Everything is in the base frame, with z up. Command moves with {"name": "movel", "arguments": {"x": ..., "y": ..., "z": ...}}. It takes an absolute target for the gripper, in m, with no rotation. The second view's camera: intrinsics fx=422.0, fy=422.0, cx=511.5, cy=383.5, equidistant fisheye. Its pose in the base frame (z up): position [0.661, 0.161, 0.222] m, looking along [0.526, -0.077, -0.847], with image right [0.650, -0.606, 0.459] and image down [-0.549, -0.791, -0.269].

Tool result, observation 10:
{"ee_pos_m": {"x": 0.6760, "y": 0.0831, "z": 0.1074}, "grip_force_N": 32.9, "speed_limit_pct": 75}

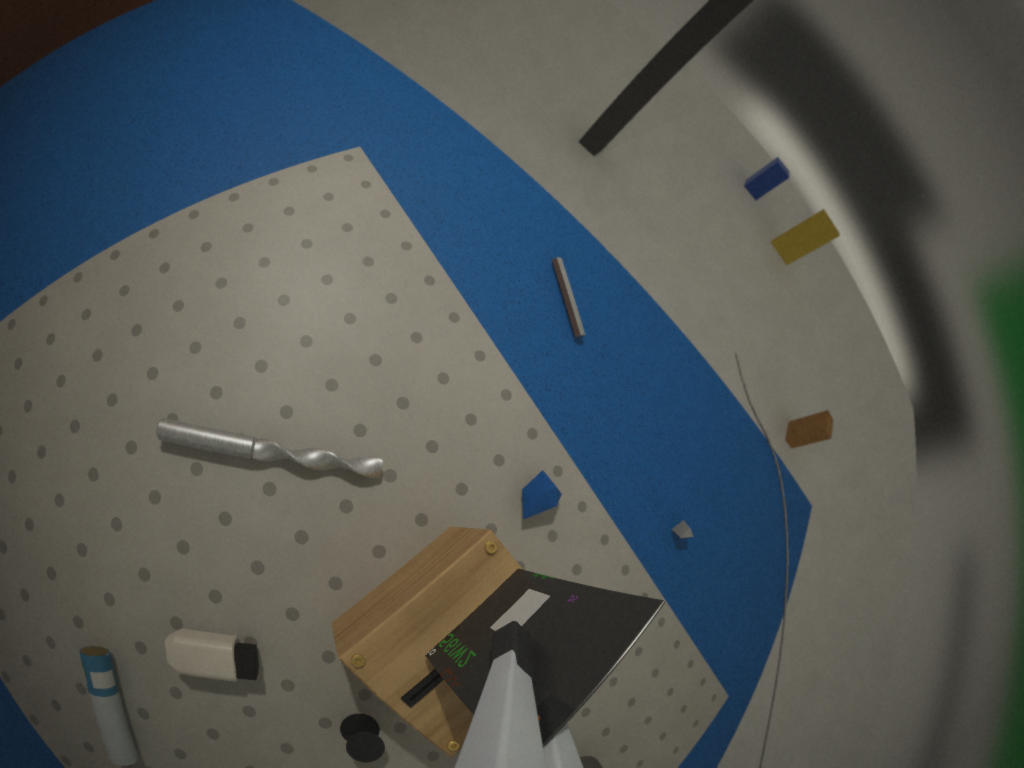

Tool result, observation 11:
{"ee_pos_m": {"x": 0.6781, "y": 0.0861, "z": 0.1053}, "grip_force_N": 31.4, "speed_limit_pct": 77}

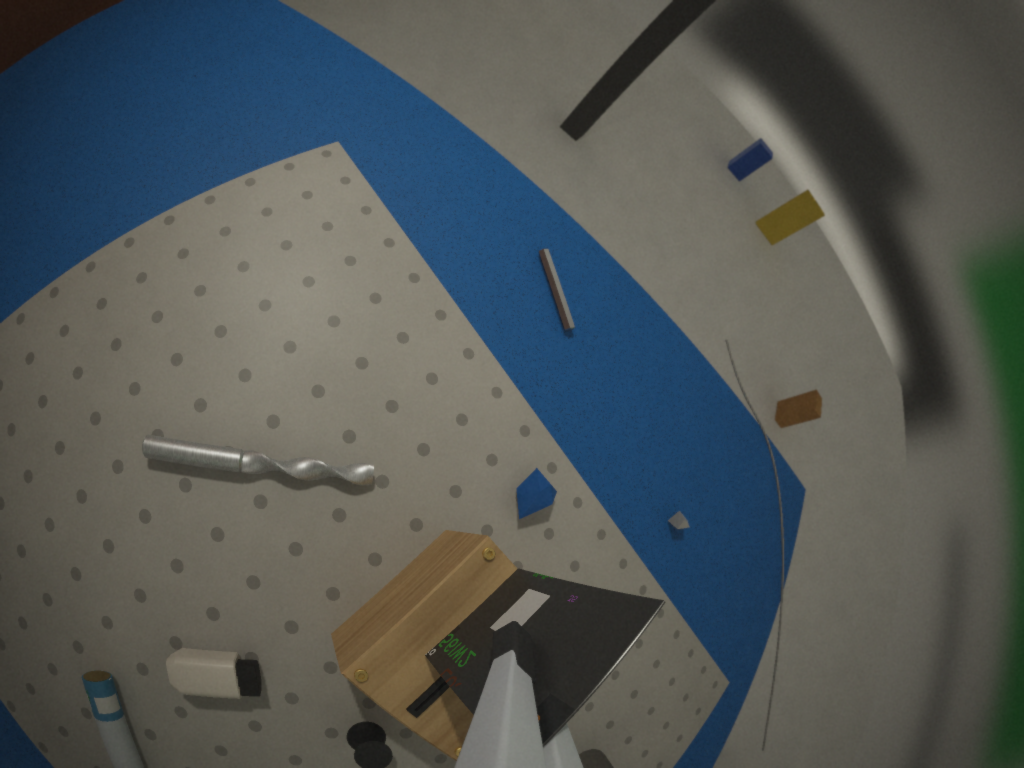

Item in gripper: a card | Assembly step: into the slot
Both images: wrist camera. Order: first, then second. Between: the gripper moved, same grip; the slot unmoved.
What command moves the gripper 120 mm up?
{"name": "movel", "arguments": {"x": 0.6781, "y": 0.0861, "z": 0.2253}}
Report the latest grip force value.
31.4 N
